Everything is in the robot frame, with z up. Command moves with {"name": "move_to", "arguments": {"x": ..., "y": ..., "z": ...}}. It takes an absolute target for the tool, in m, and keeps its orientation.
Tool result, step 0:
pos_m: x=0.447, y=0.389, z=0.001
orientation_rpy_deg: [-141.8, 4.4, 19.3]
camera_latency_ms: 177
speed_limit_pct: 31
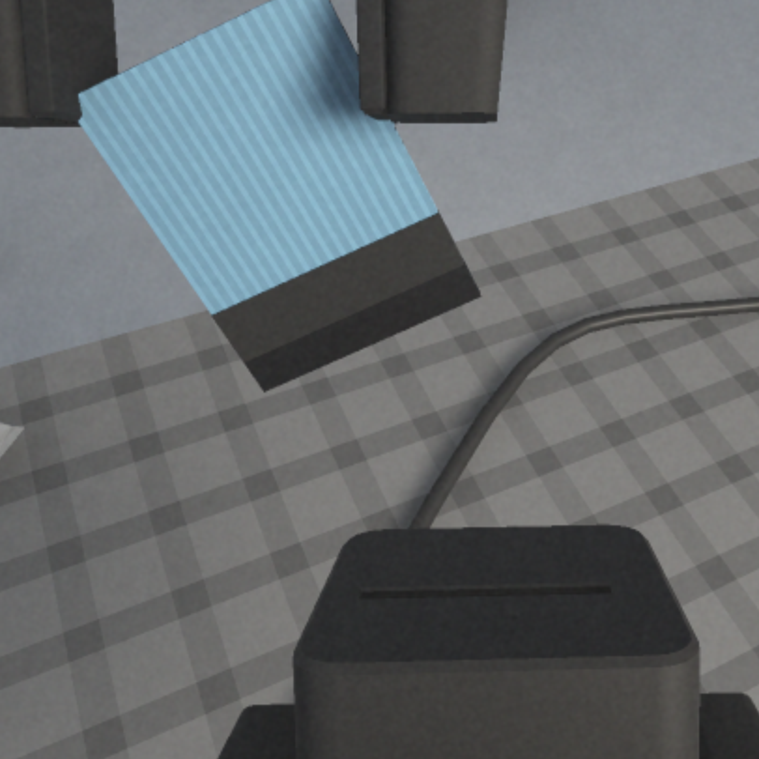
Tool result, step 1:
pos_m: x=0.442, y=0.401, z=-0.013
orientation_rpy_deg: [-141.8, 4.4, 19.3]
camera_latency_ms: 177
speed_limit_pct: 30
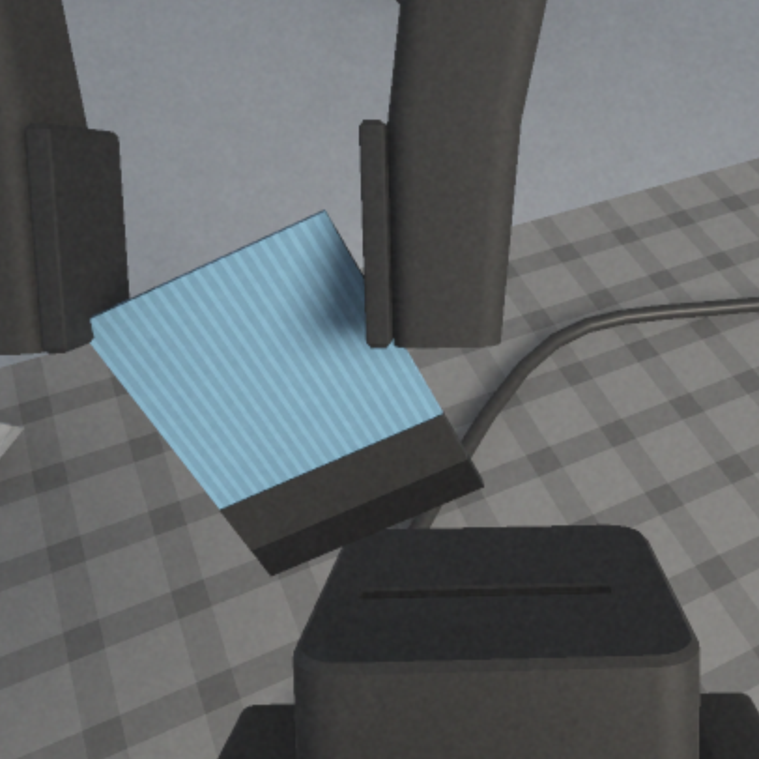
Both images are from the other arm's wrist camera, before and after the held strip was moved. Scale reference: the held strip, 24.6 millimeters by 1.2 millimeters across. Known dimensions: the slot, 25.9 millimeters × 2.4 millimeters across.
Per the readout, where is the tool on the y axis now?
0.401 m
